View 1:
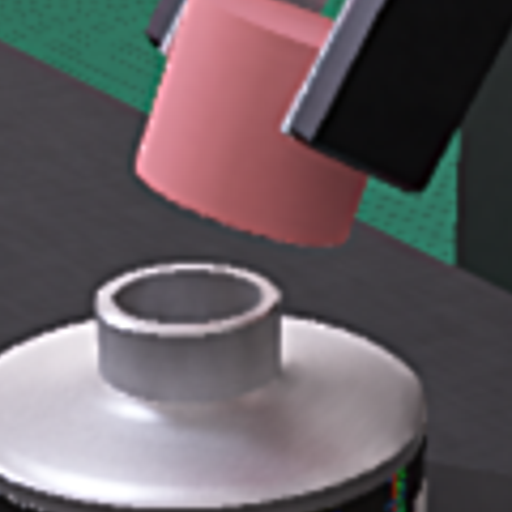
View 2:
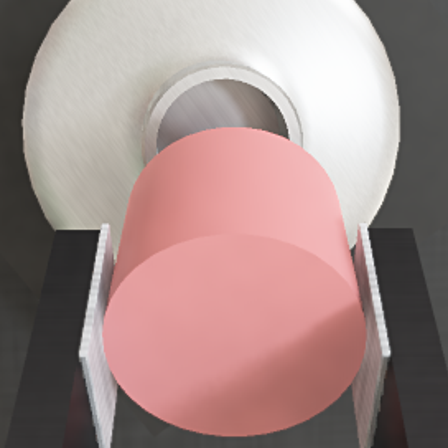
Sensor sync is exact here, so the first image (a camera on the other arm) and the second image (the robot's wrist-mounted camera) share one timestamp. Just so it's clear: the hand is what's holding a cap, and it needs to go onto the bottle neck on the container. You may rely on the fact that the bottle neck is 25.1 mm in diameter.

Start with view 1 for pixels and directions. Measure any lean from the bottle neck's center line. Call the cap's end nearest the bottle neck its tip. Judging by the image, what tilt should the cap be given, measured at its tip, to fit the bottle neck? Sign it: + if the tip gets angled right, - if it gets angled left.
20°
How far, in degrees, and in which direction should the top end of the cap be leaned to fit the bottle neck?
20° to the left
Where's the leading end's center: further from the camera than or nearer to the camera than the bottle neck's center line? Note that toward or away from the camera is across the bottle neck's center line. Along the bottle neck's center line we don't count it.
further
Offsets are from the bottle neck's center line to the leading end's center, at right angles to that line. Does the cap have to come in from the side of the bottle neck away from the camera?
Yes
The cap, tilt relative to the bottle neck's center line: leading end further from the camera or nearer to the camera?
nearer
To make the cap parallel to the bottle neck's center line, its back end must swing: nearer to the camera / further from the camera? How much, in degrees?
nearer, 5 degrees
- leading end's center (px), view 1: (241, 202)
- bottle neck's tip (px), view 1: (187, 296)
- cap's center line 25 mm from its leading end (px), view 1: (302, 24)
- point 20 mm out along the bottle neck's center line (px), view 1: (183, 152)
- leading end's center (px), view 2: (233, 221)
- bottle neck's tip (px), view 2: (223, 146)
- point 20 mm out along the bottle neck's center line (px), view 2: (237, 170)
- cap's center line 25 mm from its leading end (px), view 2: (234, 343)
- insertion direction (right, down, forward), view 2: [-0.09, -0.17, 0.98]
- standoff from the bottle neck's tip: 11.4 mm
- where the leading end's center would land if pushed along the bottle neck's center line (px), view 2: (225, 203)
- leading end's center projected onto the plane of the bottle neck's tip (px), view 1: (243, 282)
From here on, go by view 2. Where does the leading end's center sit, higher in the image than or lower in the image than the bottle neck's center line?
lower
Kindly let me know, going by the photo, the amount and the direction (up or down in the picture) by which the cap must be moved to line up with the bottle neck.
Up, 8.9 mm
